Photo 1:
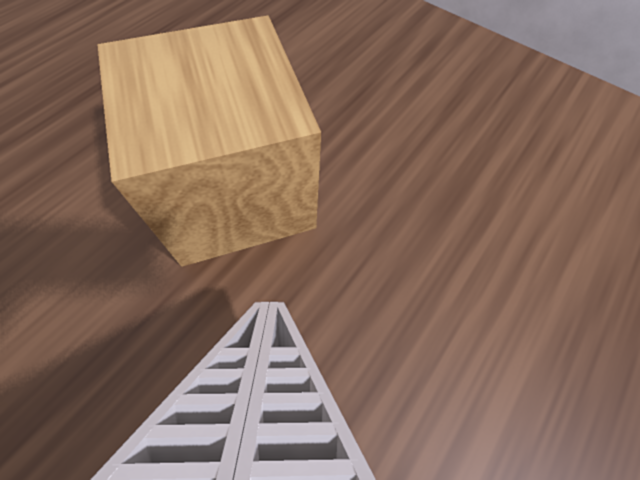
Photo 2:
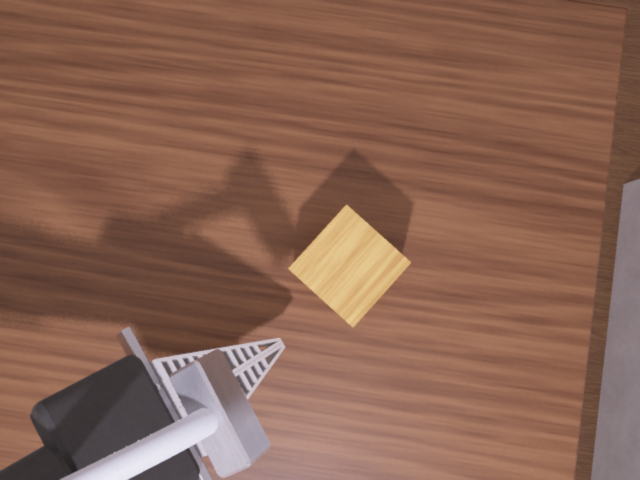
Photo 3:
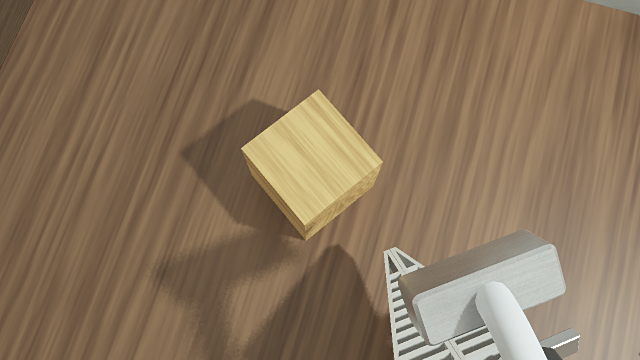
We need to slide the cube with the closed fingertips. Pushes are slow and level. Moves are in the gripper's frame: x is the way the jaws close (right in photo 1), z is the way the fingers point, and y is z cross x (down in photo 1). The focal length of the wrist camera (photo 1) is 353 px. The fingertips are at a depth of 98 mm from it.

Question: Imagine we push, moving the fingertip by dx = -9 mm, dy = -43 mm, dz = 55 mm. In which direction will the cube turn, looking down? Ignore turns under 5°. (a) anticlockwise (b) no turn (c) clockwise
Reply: a

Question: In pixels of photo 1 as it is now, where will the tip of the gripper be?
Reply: (253, 131)

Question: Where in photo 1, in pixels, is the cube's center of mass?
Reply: (222, 149)

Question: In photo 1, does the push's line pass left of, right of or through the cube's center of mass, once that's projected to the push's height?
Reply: Right of it
